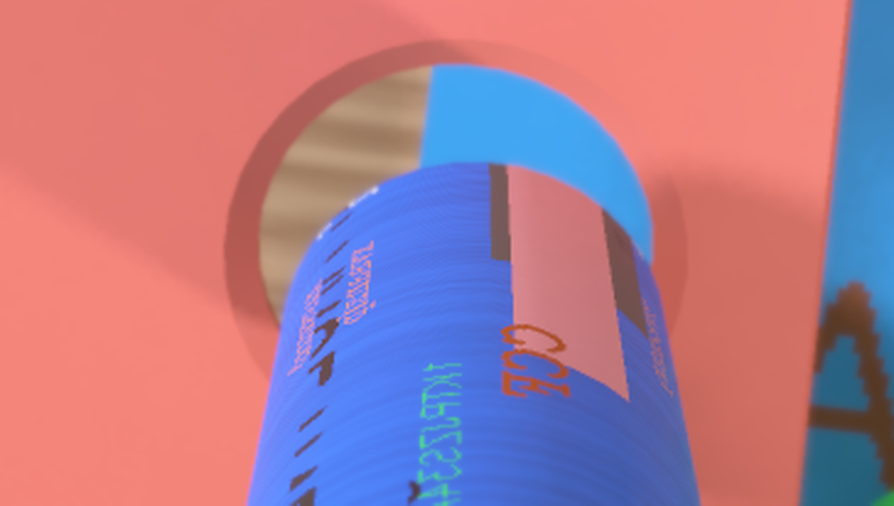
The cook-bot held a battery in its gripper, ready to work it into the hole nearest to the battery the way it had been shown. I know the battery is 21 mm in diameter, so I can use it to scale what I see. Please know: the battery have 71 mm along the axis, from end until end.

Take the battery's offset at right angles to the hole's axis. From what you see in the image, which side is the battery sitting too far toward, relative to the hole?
The right

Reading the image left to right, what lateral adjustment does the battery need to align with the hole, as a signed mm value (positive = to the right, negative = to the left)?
-1.1 mm

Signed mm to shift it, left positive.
1.1 mm
